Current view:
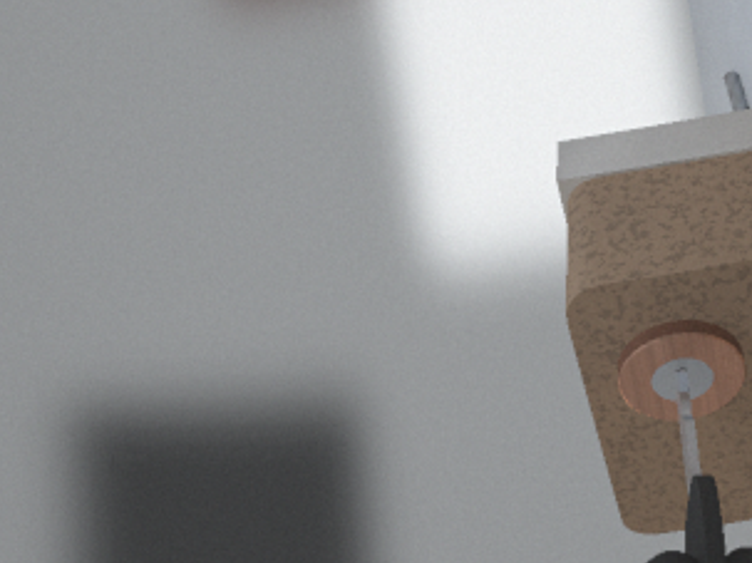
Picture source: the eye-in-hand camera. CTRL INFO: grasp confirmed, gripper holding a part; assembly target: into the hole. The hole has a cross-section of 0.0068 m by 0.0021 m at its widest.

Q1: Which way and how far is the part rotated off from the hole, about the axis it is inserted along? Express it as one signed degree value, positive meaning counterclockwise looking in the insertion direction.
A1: -11°
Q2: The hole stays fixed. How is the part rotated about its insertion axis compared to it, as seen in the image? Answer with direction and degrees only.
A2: clockwise 11 degrees
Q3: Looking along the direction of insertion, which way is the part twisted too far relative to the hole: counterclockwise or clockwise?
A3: clockwise
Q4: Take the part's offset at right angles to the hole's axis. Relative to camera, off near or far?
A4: Near
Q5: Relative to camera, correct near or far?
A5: Far
